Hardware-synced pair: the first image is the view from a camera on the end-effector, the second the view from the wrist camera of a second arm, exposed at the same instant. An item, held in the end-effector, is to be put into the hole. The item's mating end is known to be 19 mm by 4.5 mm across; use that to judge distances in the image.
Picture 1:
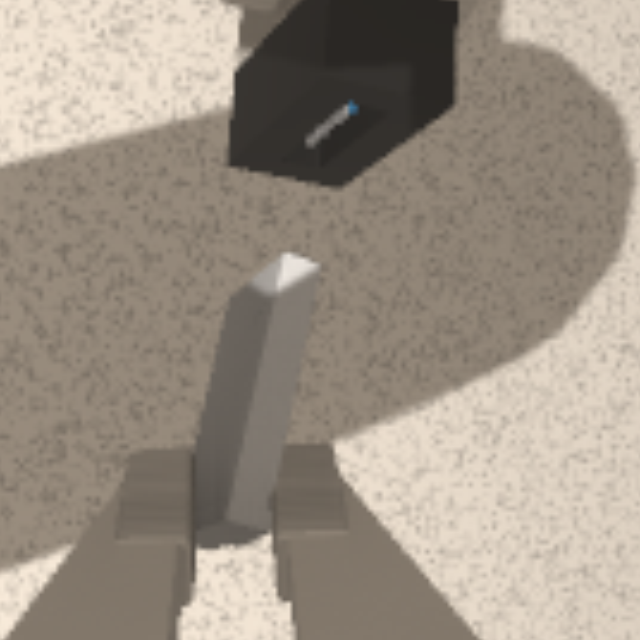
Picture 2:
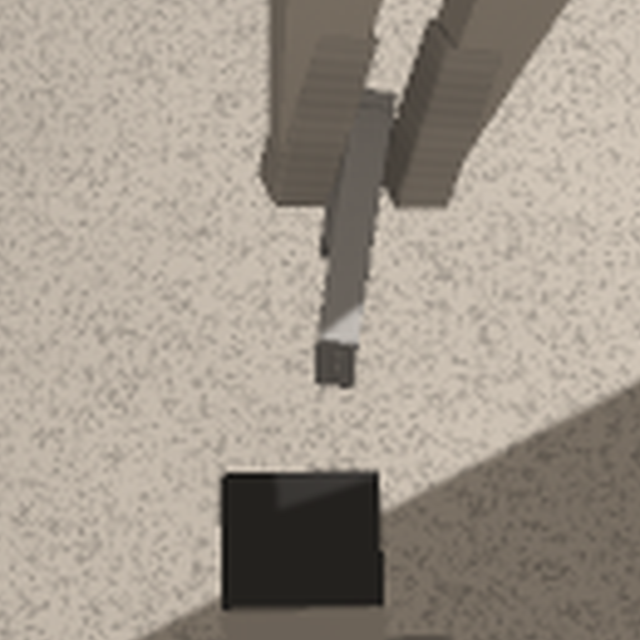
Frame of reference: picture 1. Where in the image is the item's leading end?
(273, 280)
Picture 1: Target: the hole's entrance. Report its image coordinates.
(333, 137)
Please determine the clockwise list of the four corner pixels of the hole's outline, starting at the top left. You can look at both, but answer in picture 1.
(280, 160), (348, 102), (391, 112), (319, 169)
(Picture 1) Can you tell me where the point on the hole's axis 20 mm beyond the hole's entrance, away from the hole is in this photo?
(322, 307)
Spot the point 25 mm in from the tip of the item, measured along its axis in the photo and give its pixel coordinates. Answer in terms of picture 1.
(226, 495)
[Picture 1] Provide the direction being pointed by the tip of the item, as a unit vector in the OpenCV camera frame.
[0.17, -0.93, 0.33]
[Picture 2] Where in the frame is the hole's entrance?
(302, 502)
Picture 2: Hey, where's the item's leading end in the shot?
(335, 366)
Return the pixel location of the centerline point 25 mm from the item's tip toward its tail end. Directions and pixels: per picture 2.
(365, 163)
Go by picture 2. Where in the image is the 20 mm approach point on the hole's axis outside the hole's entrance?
(298, 321)
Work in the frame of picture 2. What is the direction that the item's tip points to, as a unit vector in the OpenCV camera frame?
[-0.11, 0.98, -0.19]
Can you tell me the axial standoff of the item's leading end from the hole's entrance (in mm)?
16 mm
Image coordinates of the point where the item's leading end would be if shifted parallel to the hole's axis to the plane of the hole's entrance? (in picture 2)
(339, 510)
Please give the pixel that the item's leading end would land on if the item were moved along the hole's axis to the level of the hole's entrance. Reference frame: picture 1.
(283, 146)
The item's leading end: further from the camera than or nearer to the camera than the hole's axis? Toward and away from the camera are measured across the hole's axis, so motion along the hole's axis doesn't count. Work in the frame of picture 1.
Further
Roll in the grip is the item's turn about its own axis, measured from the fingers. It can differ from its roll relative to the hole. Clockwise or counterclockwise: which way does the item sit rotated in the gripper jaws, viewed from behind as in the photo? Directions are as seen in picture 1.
Clockwise
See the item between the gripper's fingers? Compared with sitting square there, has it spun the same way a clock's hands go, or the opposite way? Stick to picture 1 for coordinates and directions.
It has spun the same way as a clock's hands, by 20°.
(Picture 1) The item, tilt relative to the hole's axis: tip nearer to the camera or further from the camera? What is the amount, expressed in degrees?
Further, 5 deg
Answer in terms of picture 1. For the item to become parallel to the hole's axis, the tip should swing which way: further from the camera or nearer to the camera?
Nearer
